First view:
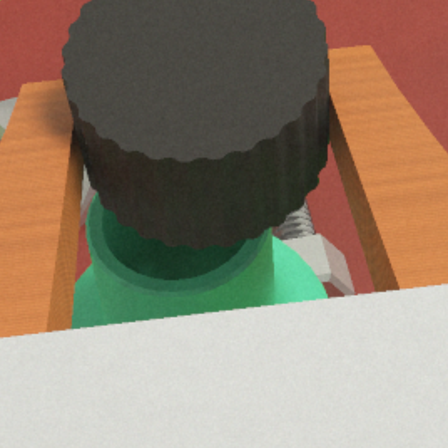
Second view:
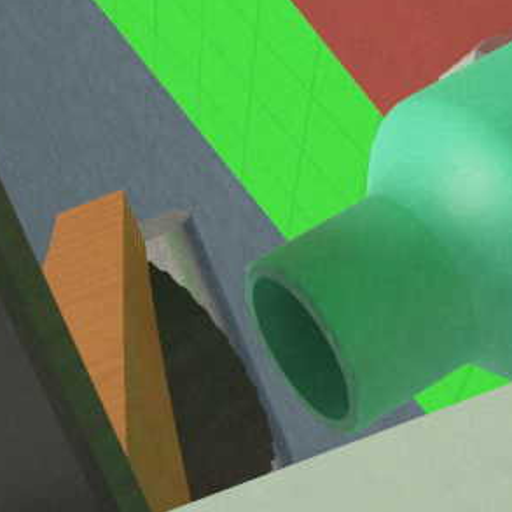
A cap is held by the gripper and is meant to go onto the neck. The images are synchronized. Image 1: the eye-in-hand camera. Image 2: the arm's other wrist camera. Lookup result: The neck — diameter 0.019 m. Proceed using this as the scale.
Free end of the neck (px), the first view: (177,215)
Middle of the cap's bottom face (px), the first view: (206,140)
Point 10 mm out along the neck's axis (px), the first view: (168,151)
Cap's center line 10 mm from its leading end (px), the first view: (198,76)
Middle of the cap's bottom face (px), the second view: (190,369)
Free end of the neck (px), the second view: (299,349)
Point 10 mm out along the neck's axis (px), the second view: (211,401)
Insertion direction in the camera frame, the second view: [0.83, -0.45, 0.31]
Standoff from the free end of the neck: 10.6 mm
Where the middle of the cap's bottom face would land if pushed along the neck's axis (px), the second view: (284,314)
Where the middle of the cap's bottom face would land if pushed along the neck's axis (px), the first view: (213,208)
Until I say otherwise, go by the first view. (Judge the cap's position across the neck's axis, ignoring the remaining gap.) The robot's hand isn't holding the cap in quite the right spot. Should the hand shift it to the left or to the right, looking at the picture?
It should shift it to the left.
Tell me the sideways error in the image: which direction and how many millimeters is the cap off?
Right, 3.8 mm
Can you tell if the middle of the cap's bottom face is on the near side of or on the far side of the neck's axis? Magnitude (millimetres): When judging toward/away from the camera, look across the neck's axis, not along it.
0.2 mm to the far side
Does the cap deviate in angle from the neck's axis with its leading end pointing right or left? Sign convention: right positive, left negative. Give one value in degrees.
1
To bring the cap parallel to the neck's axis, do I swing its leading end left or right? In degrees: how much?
1° left
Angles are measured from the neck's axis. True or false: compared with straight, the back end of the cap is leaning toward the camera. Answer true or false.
true
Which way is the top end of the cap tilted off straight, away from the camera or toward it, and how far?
Toward the camera, 6 degrees
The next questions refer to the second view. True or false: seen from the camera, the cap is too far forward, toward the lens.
True
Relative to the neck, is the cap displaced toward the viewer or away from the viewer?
Toward the viewer
